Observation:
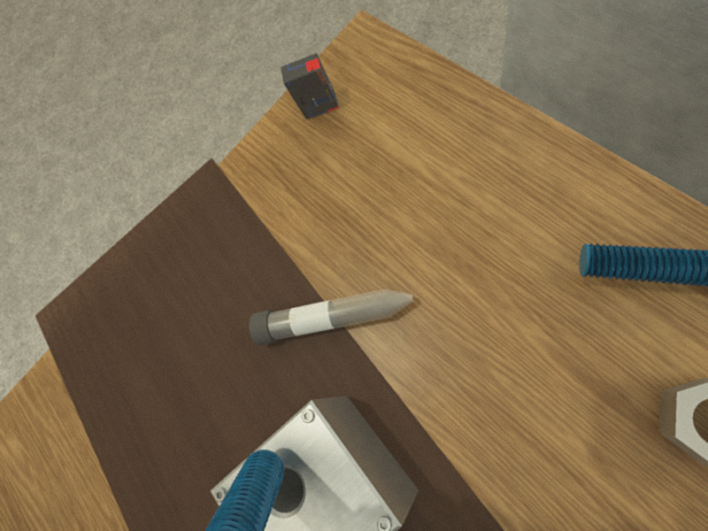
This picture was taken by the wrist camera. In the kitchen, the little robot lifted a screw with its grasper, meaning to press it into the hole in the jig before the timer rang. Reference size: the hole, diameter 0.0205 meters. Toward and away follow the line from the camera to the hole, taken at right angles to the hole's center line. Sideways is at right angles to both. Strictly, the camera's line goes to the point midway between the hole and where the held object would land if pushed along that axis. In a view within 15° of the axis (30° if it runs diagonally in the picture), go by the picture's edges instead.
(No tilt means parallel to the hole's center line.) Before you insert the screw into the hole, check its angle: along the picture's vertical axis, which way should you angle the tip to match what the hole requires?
Down
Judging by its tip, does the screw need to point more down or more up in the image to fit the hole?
down
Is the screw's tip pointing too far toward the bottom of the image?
No
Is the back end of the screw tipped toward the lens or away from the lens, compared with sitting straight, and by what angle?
Toward the lens, 5°
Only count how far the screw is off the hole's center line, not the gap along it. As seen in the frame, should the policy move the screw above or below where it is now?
Below
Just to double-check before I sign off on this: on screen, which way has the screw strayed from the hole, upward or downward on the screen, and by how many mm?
Upward, 12.7 mm
